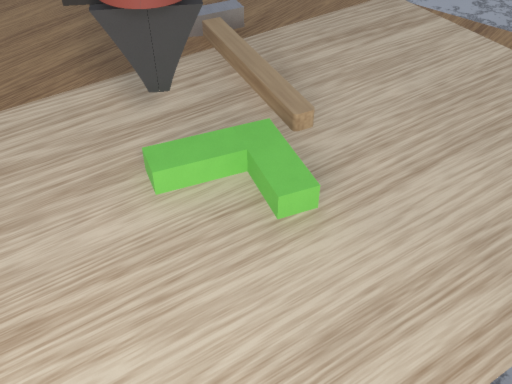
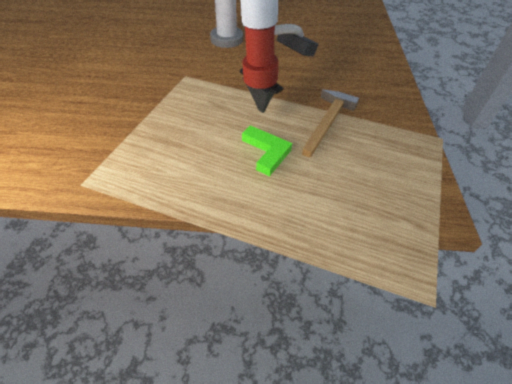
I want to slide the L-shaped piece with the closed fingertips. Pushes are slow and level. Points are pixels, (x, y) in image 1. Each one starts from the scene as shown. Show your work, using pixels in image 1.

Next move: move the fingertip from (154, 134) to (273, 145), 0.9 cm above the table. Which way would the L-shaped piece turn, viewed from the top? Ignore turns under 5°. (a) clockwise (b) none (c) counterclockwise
Center of mass: (238, 162)
Looking along the push, its line passes 2.5 cm left of the center of mass.
Pushing on the left turns it clockwise.
Answer: a

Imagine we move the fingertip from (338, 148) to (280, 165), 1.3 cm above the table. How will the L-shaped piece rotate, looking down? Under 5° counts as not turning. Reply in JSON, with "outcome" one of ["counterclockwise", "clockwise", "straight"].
Center of mass: (238, 162)
Looking along the push, its line passes 1.8 cm left of the center of mass.
Pushing on the left turns it clockwise.
Answer: {"outcome": "clockwise"}

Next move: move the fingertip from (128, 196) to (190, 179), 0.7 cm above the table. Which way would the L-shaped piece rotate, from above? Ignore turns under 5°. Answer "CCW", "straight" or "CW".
Center of mass: (238, 162)
Looking along the push, its line passes 0.1 cm right of the center of mass.
That leaves almost no lever to turn it.
Answer: straight

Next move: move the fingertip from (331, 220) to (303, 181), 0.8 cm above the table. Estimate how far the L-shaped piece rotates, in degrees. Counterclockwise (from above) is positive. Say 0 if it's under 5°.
Center of mass: (238, 162)
Looking along the push, its line passes 3.4 cm right of the center of mass.
Pushing on the right turns it counterclockwise.
Answer: 10

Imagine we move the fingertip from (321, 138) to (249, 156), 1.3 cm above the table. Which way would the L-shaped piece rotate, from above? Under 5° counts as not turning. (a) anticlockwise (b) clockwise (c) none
Center of mass: (238, 162)
Looking along the push, its line passes 0.1 cm left of the center of mass.
That leaves almost no lever to turn it.
Answer: c

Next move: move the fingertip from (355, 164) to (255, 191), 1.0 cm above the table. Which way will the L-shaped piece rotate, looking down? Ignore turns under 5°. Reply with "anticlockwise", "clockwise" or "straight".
Center of mass: (238, 162)
Looking along the push, its line passes 3.2 cm left of the center of mass.
Pushing on the left turns it clockwise.
Answer: clockwise

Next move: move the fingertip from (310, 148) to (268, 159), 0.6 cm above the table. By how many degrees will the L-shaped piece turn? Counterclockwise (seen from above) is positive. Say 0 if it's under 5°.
Center of mass: (238, 162)
The line of the push goes through the center of mass.
That leaves almost no lever to turn it.
Answer: 0

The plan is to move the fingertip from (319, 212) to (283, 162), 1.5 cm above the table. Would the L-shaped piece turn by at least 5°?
Center of mass: (238, 162)
Looking along the push, its line passes 2.6 cm right of the center of mass.
Pushing on the right turns it counterclockwise.
Answer: Yes.
